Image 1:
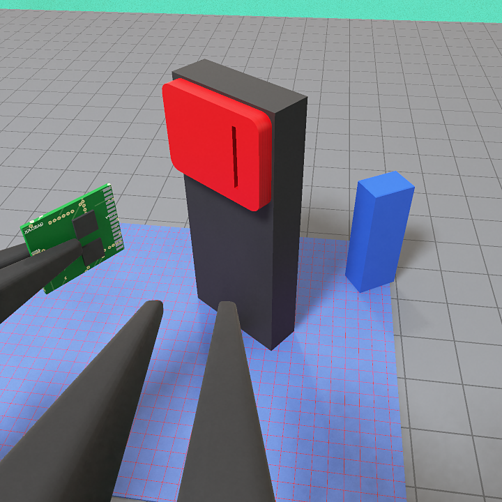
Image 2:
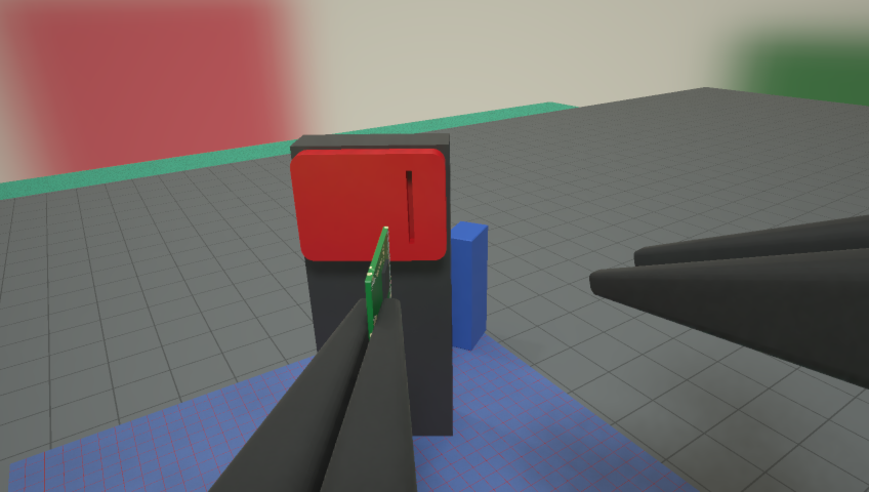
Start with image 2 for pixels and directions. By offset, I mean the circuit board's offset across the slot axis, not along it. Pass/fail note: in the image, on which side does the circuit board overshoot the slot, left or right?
Left
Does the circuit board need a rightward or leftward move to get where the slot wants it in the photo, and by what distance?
Rightward, 2.1 mm
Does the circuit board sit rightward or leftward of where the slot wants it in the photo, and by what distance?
Leftward, 2.1 mm
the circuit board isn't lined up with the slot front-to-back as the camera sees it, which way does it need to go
back, away from the camera
